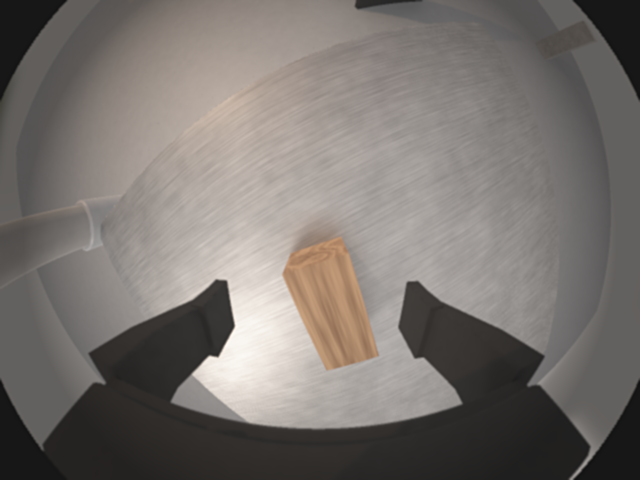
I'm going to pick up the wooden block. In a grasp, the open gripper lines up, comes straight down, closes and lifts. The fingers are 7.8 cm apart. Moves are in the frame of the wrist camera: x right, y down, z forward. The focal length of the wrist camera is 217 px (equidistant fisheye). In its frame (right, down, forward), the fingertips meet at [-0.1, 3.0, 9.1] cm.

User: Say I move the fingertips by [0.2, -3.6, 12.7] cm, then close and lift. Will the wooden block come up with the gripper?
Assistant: No.

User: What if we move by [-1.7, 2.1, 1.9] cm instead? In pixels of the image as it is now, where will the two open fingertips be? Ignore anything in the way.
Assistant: [221, 327] and [357, 332]

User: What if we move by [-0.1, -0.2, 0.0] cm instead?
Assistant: [230, 299] and [400, 300]

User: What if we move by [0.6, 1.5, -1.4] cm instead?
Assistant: [235, 349] and [420, 347]

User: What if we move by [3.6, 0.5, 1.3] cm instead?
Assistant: [311, 309] and [449, 301]

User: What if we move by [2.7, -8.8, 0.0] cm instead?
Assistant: [291, 116] and [442, 130]

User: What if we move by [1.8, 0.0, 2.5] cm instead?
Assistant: [279, 293] and [414, 291]

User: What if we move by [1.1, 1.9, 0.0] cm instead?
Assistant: [258, 344] and [418, 340]

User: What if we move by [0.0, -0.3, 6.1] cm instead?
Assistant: [264, 276] and [371, 277]
